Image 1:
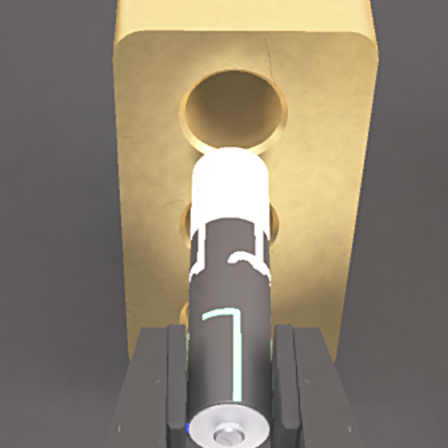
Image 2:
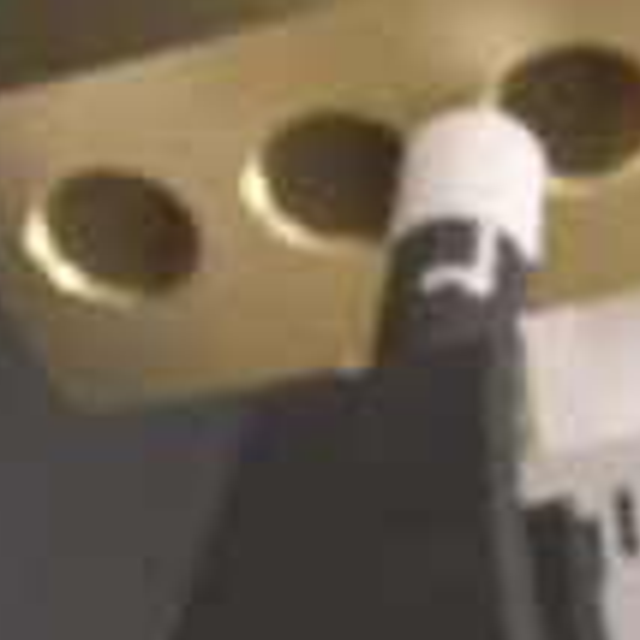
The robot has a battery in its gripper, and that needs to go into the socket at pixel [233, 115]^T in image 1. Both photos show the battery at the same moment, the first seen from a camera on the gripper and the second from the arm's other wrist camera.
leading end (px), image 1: (230, 175)
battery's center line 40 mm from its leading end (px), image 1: (229, 402)
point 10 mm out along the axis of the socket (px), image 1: (234, 162)
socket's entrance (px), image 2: (575, 120)
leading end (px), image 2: (473, 162)
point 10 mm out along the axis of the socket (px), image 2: (579, 195)
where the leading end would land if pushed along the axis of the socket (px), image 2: (474, 146)
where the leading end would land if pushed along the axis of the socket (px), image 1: (230, 165)

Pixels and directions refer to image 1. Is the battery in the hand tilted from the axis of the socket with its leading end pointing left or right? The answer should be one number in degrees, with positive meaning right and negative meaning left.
1

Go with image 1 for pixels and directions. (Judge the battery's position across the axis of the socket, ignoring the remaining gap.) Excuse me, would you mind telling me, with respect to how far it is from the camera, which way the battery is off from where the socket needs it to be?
Too far from the camera

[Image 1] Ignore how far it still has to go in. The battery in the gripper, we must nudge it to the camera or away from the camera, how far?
To the camera, 8.3 mm.

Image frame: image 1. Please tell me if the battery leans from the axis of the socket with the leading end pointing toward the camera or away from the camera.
toward

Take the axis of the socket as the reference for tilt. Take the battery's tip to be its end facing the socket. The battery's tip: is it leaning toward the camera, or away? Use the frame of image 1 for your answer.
toward
